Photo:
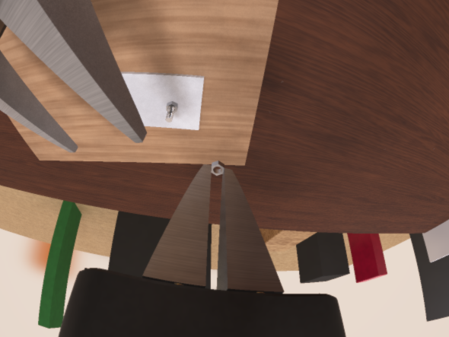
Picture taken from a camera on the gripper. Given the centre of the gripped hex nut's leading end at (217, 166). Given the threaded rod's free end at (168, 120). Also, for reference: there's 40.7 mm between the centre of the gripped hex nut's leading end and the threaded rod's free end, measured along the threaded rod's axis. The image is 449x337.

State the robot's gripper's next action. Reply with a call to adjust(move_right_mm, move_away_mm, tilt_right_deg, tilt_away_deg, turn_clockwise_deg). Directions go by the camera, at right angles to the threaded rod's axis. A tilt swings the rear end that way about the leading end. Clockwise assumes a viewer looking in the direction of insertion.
adjust(-44.2, -3.1, 4, 16, 0)

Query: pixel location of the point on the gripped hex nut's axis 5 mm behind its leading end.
(217, 170)

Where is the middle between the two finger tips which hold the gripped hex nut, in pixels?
(217, 169)

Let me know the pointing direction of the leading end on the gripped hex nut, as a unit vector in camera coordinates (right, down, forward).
[-0.01, -0.63, 0.77]

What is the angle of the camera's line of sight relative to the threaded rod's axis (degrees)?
44°

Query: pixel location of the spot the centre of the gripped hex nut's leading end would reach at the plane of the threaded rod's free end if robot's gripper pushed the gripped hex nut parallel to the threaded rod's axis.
(218, 128)
